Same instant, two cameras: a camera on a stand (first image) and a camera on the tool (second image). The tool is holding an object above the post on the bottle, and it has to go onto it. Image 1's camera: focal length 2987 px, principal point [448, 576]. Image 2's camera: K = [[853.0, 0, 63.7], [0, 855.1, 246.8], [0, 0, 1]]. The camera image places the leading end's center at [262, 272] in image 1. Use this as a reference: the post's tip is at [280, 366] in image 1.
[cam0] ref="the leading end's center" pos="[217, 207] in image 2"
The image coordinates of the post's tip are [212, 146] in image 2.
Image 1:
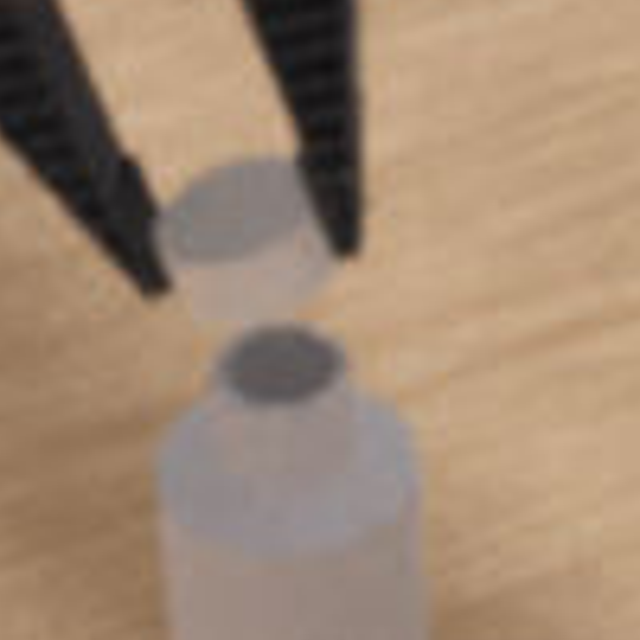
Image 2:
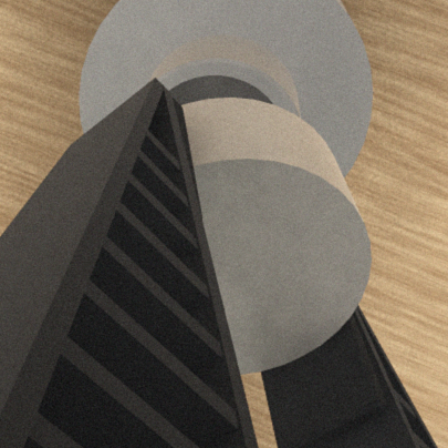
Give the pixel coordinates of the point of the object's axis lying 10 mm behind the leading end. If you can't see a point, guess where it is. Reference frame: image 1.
[244, 229]
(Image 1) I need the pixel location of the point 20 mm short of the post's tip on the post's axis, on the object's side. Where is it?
[273, 282]
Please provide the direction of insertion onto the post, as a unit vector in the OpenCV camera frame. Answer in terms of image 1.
[0.02, 0.71, 0.70]
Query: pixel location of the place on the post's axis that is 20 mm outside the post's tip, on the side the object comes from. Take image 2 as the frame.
[204, 192]
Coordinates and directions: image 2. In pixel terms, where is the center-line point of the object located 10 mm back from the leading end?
[226, 253]
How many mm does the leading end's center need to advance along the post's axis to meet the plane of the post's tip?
22.9 mm
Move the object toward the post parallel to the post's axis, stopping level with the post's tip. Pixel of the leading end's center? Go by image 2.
[224, 152]
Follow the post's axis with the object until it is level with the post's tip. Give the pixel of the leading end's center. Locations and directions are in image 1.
[270, 369]
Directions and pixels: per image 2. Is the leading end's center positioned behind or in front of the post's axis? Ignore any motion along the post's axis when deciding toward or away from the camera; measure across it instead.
behind
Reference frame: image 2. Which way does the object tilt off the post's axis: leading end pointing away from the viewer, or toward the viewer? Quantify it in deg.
toward, 11°
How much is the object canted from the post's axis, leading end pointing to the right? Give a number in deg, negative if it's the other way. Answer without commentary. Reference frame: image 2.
-11
